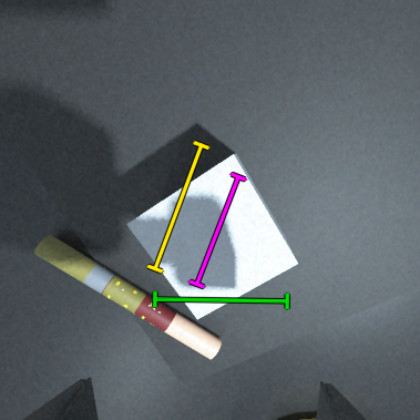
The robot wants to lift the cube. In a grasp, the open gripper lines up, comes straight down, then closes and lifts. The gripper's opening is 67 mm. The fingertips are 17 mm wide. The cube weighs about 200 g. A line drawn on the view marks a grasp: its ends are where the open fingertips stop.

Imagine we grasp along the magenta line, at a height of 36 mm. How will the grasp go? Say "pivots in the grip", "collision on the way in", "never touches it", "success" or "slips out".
collision on the way in
